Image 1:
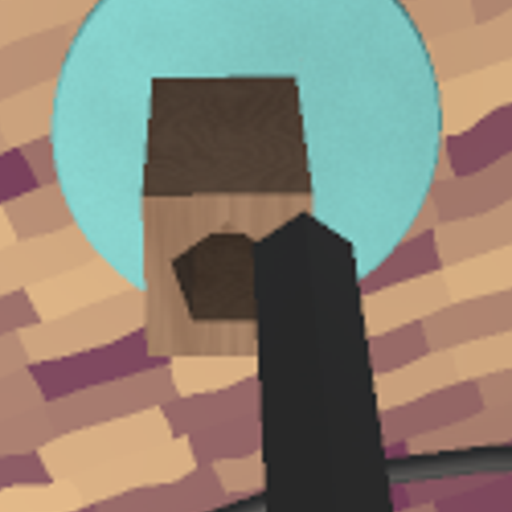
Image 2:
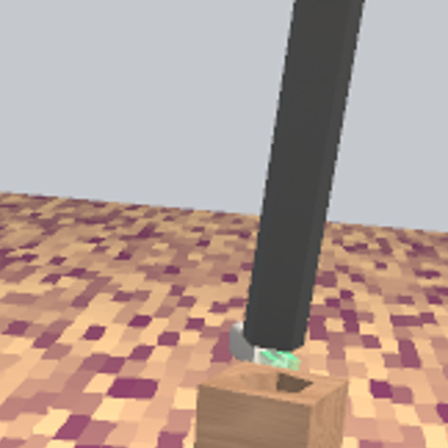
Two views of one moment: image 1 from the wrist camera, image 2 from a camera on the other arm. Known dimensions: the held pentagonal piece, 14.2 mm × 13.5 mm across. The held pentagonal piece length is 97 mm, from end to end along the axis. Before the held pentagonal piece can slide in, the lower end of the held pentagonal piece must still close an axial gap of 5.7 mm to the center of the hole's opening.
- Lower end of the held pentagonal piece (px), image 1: [301, 258]
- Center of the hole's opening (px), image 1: [227, 278]
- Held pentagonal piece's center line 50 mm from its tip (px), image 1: [322, 468]
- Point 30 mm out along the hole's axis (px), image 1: [229, 375]
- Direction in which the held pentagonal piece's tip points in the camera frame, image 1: [0.01, -0.68, 0.74]
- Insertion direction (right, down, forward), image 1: [0.01, -0.61, 0.79]
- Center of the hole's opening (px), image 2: [275, 381]
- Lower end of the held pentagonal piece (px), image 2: [272, 342]
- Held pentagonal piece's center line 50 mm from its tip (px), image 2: [310, 114]
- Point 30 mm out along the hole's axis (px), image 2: [287, 242]
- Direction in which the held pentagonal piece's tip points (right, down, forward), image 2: [-0.17, 0.93, 0.34]
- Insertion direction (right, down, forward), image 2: [-0.09, 0.94, 0.32]
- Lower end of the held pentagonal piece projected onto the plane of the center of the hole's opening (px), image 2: [270, 367]
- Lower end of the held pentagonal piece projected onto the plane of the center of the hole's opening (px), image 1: [300, 242]
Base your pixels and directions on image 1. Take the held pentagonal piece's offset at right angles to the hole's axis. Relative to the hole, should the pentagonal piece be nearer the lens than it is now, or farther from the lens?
Farther
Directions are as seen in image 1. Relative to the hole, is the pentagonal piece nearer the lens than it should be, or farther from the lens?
Nearer
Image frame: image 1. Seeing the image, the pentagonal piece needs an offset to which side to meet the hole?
The left
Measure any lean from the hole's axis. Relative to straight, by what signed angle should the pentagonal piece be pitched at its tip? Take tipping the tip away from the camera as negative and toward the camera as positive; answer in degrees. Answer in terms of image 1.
-5°
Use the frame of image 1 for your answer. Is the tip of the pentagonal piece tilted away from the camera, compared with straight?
No
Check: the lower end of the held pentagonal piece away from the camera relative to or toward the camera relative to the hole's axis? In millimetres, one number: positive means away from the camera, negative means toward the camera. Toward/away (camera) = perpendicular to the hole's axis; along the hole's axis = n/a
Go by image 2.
11.8
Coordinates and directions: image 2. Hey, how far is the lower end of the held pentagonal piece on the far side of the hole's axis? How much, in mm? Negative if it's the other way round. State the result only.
11.8
